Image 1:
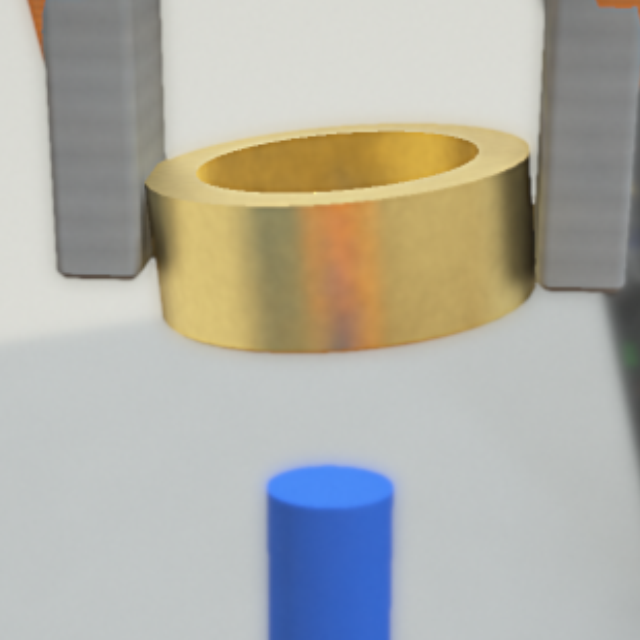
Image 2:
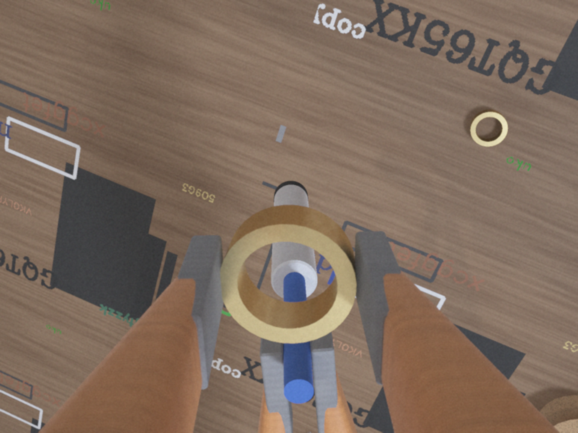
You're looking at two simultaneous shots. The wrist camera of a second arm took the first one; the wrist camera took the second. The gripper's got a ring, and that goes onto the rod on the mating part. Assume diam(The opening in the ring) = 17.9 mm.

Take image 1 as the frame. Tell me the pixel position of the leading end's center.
(348, 299)
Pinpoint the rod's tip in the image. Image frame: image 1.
(330, 485)
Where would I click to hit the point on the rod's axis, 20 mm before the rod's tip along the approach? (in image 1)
(332, 71)
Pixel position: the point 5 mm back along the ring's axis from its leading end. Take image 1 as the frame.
(342, 223)
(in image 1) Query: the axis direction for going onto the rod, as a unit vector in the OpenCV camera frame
[-0.01, 0.91, 0.42]
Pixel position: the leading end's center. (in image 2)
(290, 262)
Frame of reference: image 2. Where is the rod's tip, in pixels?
(298, 391)
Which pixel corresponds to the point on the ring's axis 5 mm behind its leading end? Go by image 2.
(288, 275)
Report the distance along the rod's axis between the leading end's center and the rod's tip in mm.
1.2 mm
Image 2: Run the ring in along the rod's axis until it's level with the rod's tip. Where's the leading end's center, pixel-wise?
(290, 259)
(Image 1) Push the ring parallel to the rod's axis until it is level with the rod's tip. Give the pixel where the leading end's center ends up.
(348, 318)
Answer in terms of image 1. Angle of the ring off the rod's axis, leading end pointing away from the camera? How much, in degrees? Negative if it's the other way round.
1
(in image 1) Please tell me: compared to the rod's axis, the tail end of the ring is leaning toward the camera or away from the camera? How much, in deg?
1° toward
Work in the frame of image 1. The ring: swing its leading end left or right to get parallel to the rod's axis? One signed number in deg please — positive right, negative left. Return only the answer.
-5
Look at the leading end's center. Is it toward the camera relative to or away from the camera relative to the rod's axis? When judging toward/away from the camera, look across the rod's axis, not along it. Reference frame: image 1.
Away
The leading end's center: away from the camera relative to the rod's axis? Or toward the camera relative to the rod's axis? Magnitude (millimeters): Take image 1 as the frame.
32.0 mm away
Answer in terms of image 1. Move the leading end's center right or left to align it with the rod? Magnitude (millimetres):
1.0 mm left
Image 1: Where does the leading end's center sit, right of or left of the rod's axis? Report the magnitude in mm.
1.0 mm right
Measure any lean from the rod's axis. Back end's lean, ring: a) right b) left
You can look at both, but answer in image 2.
b
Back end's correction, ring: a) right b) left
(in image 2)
a
